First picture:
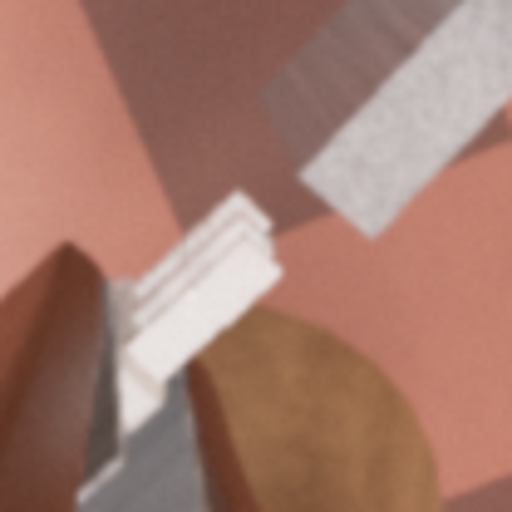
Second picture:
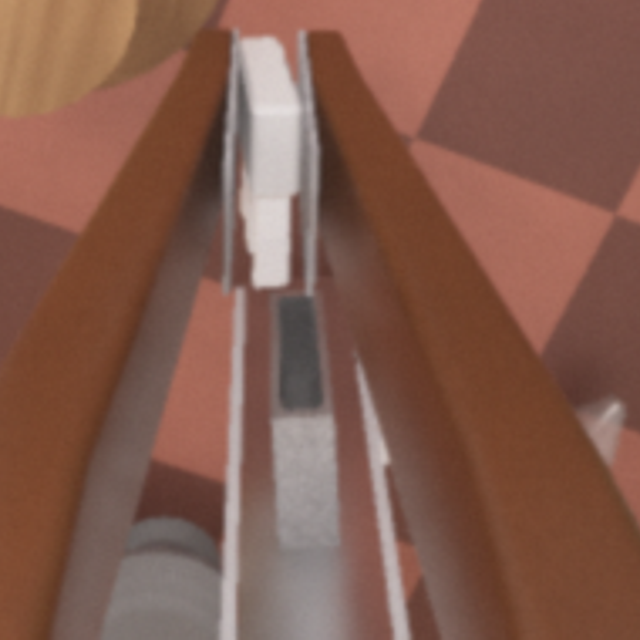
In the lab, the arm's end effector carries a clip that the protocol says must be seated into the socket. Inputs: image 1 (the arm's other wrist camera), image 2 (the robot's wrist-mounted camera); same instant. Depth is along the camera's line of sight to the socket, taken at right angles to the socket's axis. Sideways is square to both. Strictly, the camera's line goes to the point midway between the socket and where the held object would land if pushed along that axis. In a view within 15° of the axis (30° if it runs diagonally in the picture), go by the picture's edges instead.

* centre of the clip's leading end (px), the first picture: (258, 228)
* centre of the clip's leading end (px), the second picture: (262, 244)
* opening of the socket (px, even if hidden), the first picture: (308, 160)
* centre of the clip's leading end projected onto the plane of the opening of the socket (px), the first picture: (325, 158)
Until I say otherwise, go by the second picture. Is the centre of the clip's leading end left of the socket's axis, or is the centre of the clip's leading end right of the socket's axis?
left
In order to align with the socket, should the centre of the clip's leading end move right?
yes
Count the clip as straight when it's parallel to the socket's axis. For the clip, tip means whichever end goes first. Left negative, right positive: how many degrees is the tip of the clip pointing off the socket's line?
-4°
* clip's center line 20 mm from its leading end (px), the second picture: (265, 148)
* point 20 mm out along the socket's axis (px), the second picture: (293, 247)
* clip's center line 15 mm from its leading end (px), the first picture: (169, 309)
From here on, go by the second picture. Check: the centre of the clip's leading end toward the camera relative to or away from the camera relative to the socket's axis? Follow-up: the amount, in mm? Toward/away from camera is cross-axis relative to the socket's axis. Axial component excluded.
12.2 mm away
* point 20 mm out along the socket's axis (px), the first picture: (187, 289)
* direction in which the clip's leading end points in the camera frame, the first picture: [0.71, -0.69, -0.13]
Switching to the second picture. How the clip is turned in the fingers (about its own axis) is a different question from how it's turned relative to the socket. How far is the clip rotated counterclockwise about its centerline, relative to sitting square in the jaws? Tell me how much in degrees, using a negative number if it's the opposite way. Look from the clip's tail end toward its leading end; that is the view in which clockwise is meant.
8
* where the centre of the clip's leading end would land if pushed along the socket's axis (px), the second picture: (266, 299)
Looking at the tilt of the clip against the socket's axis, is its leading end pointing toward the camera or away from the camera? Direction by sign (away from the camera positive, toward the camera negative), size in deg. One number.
0
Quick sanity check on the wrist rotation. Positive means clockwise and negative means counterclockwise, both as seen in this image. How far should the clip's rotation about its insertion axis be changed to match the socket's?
8°
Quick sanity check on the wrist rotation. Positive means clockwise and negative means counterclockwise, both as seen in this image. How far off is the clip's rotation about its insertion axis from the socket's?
-8°
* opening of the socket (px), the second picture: (299, 347)
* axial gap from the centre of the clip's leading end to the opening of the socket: 11.8 mm
